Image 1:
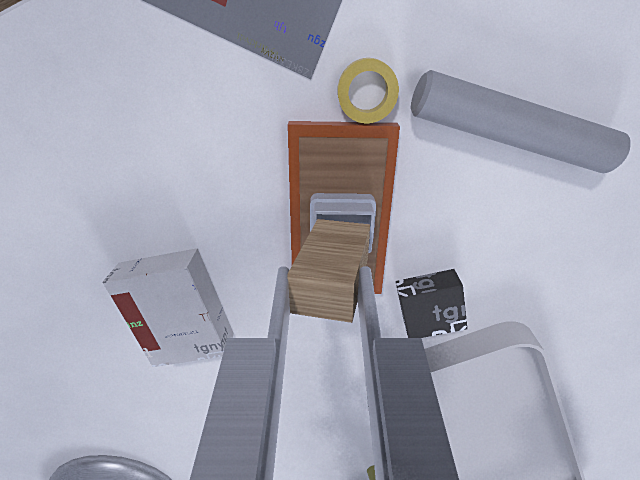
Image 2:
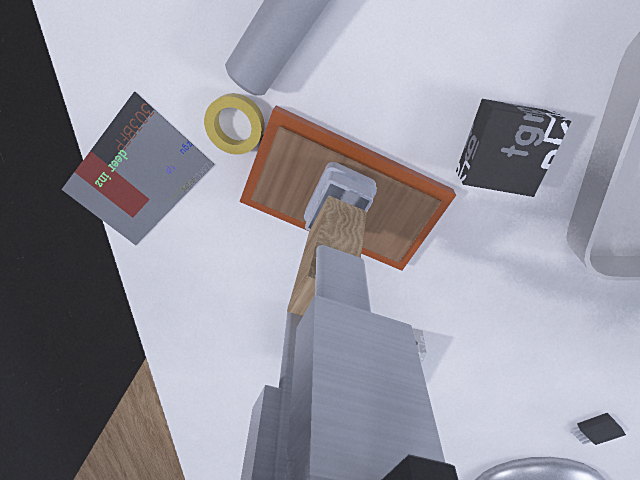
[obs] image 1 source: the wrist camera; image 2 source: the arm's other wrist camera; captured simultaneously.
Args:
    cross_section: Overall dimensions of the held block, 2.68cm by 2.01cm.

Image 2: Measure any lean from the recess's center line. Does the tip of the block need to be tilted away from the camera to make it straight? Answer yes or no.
yes
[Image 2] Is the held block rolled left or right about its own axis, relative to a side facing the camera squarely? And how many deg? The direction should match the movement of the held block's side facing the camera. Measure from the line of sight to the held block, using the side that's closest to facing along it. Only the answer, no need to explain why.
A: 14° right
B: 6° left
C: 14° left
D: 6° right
A
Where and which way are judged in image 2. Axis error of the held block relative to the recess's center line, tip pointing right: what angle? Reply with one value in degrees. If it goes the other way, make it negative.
4
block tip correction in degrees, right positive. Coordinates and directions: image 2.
-4
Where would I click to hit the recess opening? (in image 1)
(343, 233)
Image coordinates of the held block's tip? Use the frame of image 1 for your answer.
(342, 239)
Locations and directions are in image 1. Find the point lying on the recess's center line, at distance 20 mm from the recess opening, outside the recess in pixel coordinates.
(345, 252)
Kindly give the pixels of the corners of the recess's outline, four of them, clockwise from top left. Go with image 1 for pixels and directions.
(316, 214), (371, 214), (368, 251), (316, 250)
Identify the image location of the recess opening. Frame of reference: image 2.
(338, 214)
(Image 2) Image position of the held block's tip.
(336, 221)
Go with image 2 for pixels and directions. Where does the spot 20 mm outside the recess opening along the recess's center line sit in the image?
(335, 235)
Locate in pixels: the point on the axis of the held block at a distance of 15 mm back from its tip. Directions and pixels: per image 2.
(332, 242)
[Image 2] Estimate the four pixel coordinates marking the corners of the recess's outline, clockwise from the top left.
(330, 183), (369, 200), (345, 243), (308, 227)
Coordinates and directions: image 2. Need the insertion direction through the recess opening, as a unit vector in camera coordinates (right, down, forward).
[0.08, -0.53, 0.84]
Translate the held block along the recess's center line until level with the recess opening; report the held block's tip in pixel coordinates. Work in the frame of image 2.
(337, 215)
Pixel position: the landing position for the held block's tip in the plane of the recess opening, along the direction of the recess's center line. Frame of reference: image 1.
(342, 233)
